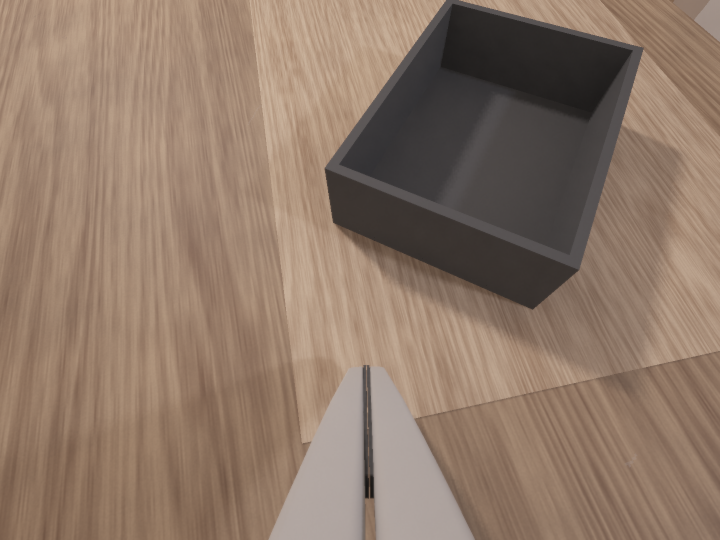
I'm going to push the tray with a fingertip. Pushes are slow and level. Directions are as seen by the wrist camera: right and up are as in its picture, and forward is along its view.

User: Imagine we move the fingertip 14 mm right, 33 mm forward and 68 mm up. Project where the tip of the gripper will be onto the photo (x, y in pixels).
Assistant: [398, 198]

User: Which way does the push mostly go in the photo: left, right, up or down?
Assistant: up

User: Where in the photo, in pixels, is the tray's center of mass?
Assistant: [482, 145]

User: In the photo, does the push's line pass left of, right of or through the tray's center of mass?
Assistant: Left of it

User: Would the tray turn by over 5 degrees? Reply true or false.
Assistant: true
